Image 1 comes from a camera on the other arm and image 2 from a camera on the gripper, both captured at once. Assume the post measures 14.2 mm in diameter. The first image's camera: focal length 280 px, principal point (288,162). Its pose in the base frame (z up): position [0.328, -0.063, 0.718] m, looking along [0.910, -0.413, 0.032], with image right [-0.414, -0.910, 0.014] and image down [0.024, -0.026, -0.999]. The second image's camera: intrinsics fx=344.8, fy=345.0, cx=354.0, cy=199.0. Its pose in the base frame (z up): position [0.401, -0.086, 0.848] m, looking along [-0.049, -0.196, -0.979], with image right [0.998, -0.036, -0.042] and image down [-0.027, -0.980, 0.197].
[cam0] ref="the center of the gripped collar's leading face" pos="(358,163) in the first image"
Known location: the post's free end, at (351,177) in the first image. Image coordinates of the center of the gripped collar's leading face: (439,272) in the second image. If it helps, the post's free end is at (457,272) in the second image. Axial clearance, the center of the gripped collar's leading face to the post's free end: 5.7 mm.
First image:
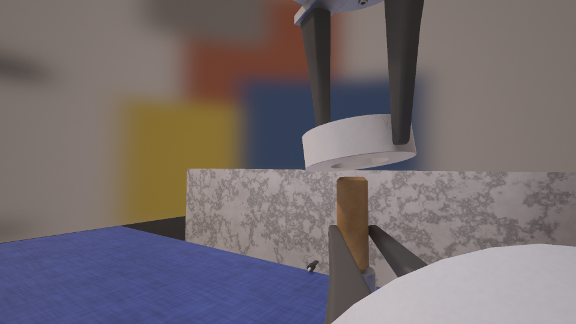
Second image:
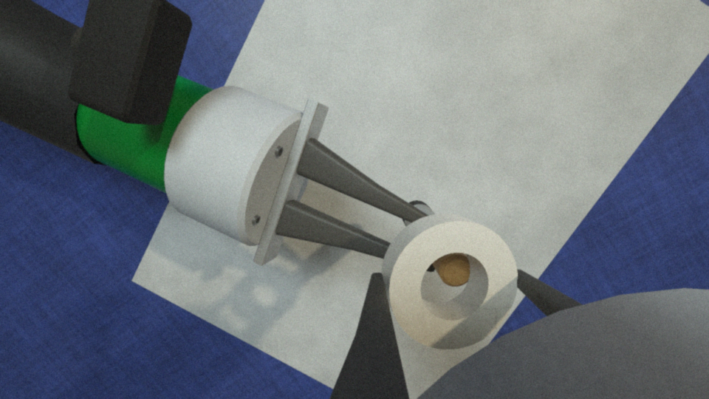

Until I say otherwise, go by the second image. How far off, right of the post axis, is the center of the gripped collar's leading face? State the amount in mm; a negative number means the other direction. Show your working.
Leading end at (439,272), post at (457,272)
Gap along the axis ≈ 5.7 mm
Pushed straight on, it lands at (436,266)
Its miss has a component of 21.4 px left
Scale that way ≈ 2.47 px/mm
Offset = 21.4 / 2.47 = 8.7 mm
Answer: -8.7
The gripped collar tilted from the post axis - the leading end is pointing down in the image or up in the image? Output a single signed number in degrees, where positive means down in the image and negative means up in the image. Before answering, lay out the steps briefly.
Leading end at (439,272)
10 mm back along its center line: (450,282)
If it were straight, that would be at (446,284)
The difference has a component of 1.9 px up in the image
At about 2.59 px/mm, that's 1.9 / 2.59 = 0.7 mm
Its tail end leans asin(0.7 / 10) = 4° that way, so its leading end points down in the image
Answer: 4
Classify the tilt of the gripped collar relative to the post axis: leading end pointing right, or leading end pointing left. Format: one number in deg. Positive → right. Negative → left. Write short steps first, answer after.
Leading end at (439,272)
10 mm back along its center line: (450,282)
If it were straight, that would be at (446,284)
The difference has a component of 3.3 px right
At about 2.78 px/mm, that's 3.3 / 2.78 = 1.2 mm
Its tail end leans asin(1.2 / 10) = 7° that way, so its leading end points left
Answer: -7
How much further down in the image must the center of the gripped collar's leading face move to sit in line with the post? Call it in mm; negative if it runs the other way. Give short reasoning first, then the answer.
Leading end at (439,272), post at (457,272)
Gap along the axis ≈ 5.7 mm
Pushed straight on, it lands at (436,266)
Its miss has a component of 5.5 px up in the image
Scale that way ≈ 2.32 px/mm
Offset = 5.5 / 2.32 = 2.4 mm
Answer: 2.4
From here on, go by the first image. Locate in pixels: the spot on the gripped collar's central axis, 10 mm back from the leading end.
(355,141)
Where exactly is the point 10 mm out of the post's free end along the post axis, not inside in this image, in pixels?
(351,155)
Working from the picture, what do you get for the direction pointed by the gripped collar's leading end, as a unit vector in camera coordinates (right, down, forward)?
[0.11, 0.98, -0.16]
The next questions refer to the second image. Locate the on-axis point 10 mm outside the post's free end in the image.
(465,283)
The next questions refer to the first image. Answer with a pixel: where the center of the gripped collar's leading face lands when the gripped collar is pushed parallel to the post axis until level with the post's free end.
(359,176)
